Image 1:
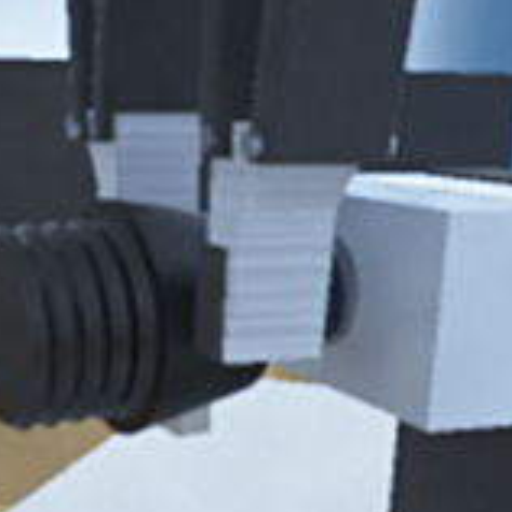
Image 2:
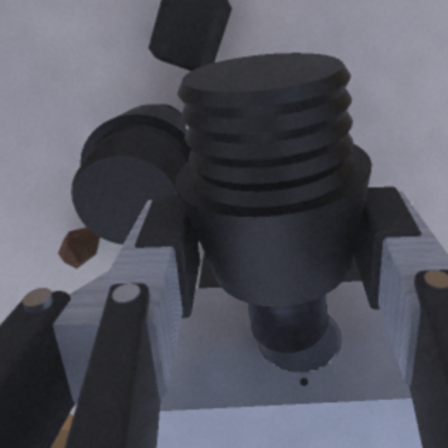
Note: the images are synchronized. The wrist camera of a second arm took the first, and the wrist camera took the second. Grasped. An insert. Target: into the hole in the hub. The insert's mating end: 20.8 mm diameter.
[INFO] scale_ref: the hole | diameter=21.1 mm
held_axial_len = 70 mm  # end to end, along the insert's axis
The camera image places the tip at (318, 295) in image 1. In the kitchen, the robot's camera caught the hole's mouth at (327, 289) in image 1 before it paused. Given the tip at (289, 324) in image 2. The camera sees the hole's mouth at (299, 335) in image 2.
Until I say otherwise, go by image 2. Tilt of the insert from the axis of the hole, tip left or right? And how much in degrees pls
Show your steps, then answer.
Tip at (289, 324)
50 mm back along its center line: (271, 153)
If it were straight, that would be at (287, 157)
The difference has a component of 16.2 px left
At about 4.36 px/mm, that's 16.2 / 4.36 = 3.7 mm
Its back end leans asin(3.7 / 50) = 4° that way, so its tip points right
Answer: right, 4°
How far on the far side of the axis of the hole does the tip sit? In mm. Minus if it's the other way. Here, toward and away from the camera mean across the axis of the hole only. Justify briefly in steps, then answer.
Image 2: tip at (289, 324), hole at (299, 335)
Image 1: tip at (318, 295), hole at (327, 289)
Let g be the gap along the axis, d the offset away from image 2's camera, and s the offset to the right in image 2
s ≈ -2.5 mm
In image 2 it looks 2.8 mm out along the axis: 0.69 g + 0.73 d + 0.01 s = 2.8
In image 1 it looks 1.0 mm across the axis (down is positive): 0.97 d - 0.24 s = 1.0
Solving: g = 3.7 mm, d = 0.4 mm
Answer: 0.4
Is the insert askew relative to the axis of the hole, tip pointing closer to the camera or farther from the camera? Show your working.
Tip at (289, 324)
50 mm back along its center line: (271, 153)
If it were straight, that would be at (287, 157)
The difference has a component of 4.7 px farther from the camera
At about 1.92 px/mm, that's 4.7 / 1.92 = 2.4 mm
Its back end leans asin(2.4 / 50) = 3° that way, so its tip points closer to the camera
Answer: closer
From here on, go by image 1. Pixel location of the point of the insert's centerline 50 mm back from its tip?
(96, 320)
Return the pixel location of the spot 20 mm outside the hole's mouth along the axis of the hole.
(241, 292)
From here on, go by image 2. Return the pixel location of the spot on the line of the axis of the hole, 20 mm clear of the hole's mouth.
(298, 277)
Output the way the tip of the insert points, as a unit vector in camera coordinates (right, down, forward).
[0.09, 0.93, 0.35]
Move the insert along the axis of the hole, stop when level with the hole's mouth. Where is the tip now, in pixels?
(289, 334)
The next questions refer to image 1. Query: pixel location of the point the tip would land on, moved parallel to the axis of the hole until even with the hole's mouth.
(333, 294)
